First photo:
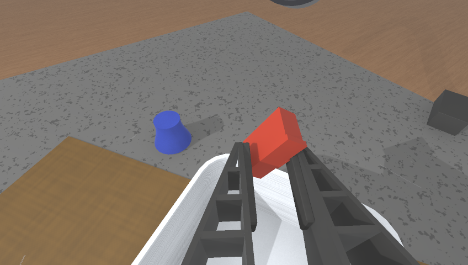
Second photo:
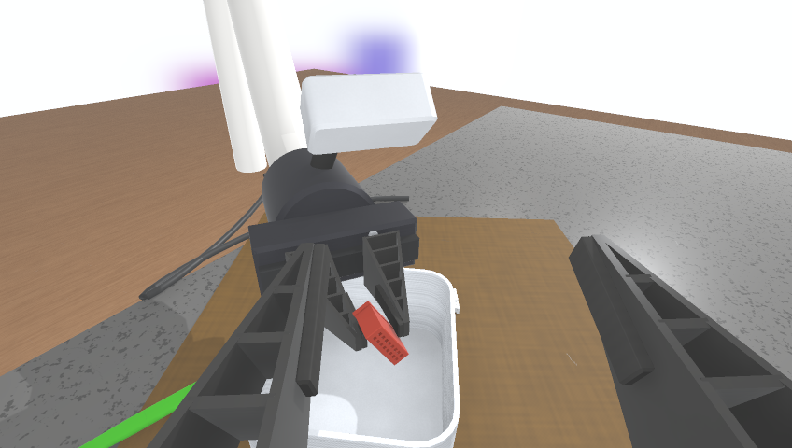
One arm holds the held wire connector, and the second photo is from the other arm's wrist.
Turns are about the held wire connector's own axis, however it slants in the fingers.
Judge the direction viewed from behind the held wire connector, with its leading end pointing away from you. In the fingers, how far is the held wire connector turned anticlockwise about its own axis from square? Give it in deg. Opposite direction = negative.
-31

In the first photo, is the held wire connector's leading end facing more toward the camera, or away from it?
away

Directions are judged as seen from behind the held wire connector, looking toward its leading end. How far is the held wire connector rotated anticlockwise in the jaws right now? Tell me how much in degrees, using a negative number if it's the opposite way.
-31
